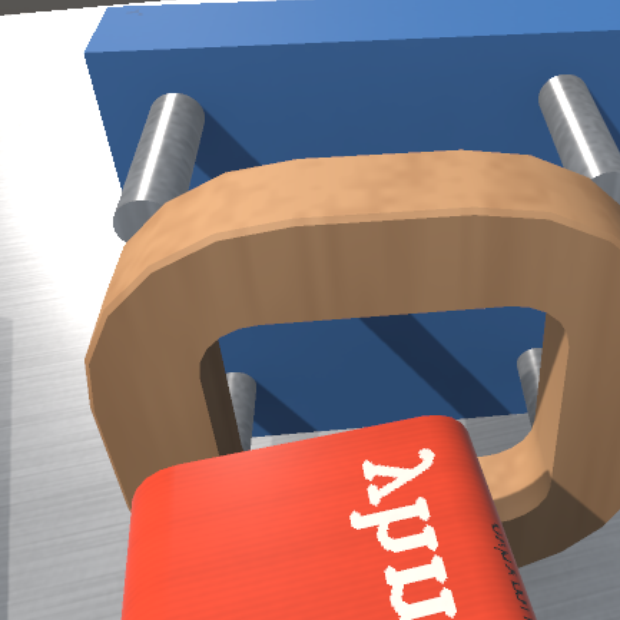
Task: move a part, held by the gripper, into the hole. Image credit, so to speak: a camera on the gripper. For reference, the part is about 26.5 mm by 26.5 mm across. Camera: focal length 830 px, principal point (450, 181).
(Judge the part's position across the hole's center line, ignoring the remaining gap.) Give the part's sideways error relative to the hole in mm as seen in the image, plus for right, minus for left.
-6.5 mm
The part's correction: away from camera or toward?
Toward the camera.
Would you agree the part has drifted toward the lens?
No
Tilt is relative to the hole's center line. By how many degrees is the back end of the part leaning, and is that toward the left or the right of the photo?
8°, toward the right.
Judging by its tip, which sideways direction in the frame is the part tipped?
Left
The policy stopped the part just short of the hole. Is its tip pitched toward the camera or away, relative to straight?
Its tip is pitched away from the camera.
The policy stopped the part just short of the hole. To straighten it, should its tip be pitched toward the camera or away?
Its tip should be pitched toward the camera.
